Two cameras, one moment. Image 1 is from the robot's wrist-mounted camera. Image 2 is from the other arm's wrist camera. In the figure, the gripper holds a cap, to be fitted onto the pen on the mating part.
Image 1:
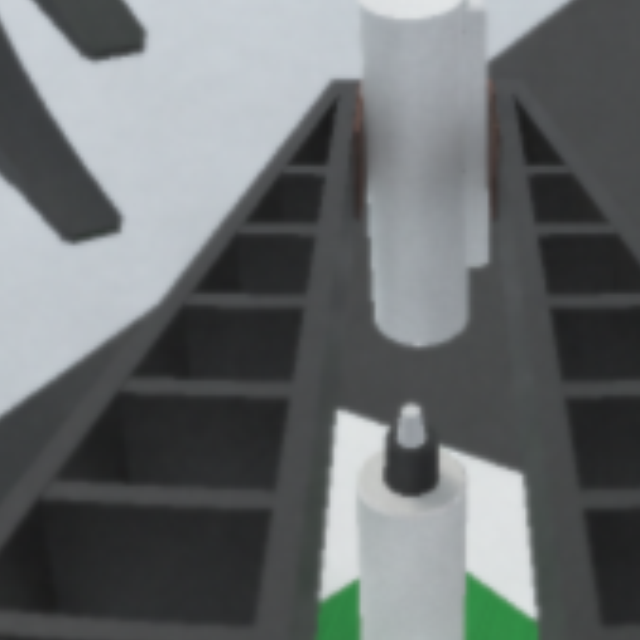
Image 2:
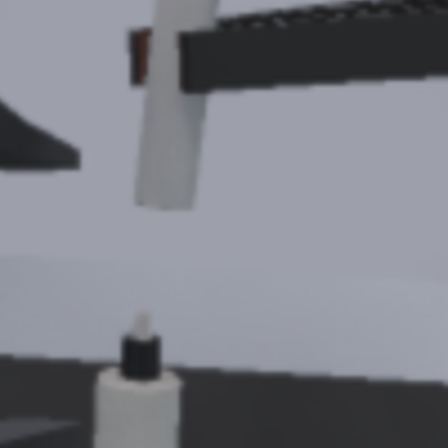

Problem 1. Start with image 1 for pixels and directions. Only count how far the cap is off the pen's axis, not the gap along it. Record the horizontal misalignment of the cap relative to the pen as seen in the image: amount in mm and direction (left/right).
1.4 mm right
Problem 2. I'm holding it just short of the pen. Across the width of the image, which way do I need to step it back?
To the left.
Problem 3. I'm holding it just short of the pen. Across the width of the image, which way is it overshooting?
To the right.
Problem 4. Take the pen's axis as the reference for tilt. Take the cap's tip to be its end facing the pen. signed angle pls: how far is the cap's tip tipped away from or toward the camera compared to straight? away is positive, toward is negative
+3.2°
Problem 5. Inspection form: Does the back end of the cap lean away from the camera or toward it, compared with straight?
The back end leans 3.2° toward the camera.
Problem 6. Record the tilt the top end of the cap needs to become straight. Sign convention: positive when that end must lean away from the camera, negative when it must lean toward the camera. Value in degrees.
3.2°
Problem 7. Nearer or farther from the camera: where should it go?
farther
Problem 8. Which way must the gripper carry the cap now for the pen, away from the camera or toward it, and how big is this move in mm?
Away from the camera, 4.0 mm.
